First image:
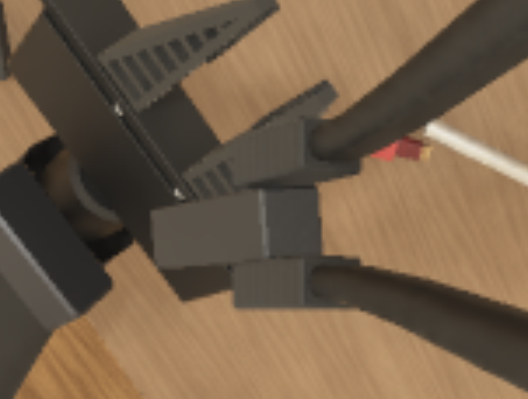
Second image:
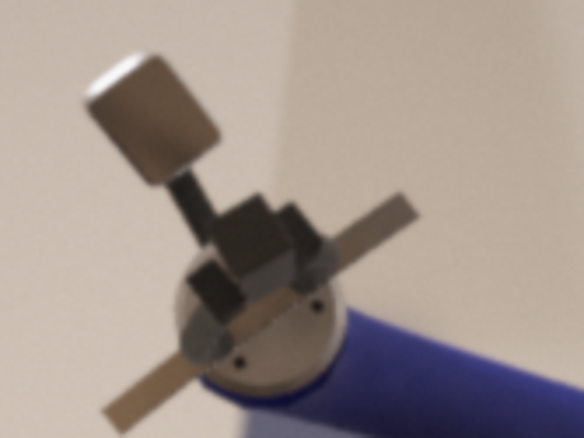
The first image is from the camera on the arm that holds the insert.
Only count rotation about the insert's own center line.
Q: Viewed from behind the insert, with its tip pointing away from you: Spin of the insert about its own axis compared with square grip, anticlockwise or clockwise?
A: anticlockwise
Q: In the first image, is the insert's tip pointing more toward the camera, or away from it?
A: away
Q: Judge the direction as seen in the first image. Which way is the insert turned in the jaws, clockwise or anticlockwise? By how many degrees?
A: anticlockwise, 6.0°
